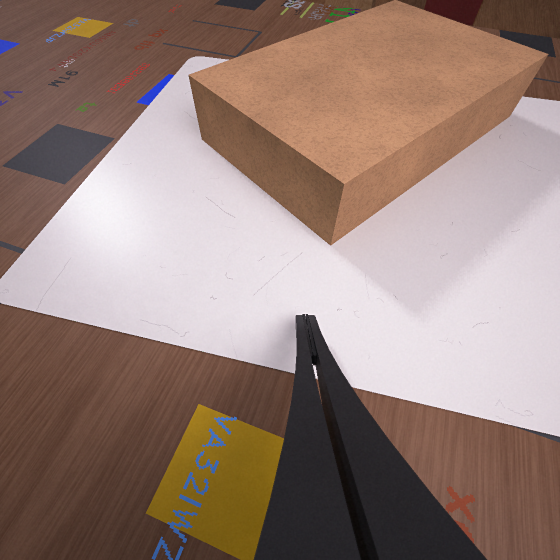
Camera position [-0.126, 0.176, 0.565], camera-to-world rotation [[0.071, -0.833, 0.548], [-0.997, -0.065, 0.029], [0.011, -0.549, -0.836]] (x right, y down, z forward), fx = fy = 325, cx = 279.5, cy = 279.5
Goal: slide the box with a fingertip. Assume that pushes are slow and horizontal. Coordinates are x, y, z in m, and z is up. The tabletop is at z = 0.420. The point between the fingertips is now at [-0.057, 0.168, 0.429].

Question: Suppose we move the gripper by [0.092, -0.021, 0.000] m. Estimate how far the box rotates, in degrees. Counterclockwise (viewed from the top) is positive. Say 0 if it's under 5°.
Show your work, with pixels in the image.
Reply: The push goes from [304, 318] to [343, 188].
In the image, it goes mostly up.
The center of mass is at [369, 98]. Projected to the push's height, it's at [365, 116].
The push's line passes through the center of mass.
Pushing up, through the center of mass, slides it with almost no turn.
Answer: 0
